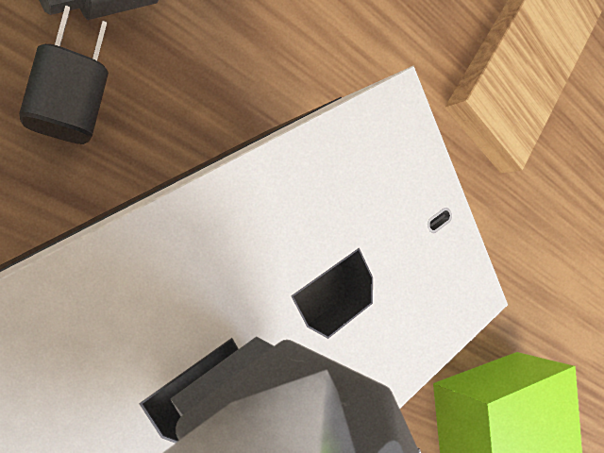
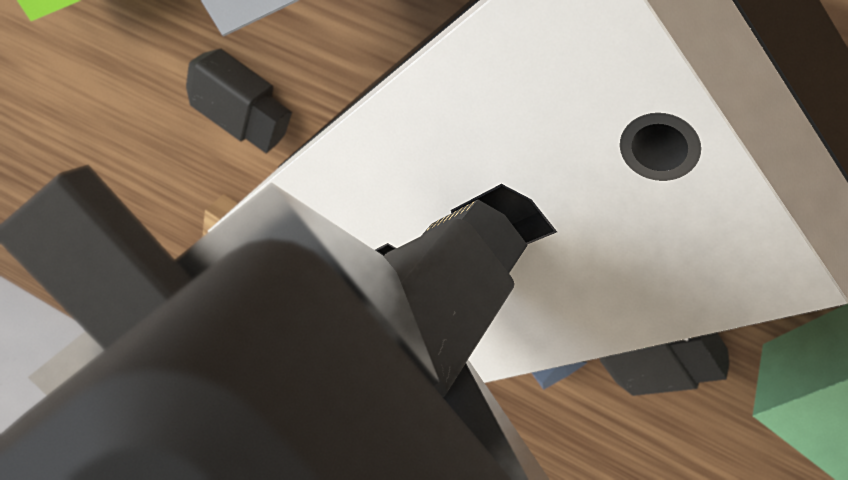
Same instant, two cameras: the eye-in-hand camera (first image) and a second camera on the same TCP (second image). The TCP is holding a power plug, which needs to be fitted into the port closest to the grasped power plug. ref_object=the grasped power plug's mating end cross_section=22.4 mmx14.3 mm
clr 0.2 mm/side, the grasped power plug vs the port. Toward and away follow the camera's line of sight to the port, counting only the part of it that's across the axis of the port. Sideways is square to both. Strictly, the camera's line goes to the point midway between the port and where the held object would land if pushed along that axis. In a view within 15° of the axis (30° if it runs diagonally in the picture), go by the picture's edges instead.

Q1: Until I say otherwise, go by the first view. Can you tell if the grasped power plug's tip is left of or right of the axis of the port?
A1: right

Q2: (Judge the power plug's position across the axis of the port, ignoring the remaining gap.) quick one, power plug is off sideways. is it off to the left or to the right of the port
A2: to the right

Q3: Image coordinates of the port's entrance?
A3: (204, 396)

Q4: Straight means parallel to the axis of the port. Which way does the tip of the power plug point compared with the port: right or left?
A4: Left

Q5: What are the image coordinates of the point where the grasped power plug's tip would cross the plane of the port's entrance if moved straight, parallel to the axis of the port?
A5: (224, 387)

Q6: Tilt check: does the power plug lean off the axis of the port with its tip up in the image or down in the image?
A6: up

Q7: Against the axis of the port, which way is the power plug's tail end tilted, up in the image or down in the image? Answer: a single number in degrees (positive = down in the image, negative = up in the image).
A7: 3

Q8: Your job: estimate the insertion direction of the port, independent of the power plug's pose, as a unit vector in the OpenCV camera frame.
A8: [-0.49, 0.00, 0.87]

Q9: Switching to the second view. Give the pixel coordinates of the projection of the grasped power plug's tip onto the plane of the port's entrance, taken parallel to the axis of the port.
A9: (479, 226)

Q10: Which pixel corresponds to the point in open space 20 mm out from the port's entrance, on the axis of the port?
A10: (459, 280)

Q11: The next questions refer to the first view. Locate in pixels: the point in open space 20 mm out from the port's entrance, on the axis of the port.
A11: (237, 428)

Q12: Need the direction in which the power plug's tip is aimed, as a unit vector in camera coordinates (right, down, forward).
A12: [-0.51, -0.04, 0.86]

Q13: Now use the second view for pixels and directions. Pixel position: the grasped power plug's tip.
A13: (473, 235)

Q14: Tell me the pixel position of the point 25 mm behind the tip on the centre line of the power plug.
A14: (419, 305)

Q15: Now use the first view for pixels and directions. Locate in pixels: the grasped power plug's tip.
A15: (229, 391)

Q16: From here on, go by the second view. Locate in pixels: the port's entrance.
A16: (496, 223)

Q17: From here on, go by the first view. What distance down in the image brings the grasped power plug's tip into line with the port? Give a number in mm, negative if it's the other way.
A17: 1

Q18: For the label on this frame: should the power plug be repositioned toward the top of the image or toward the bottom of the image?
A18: Bottom
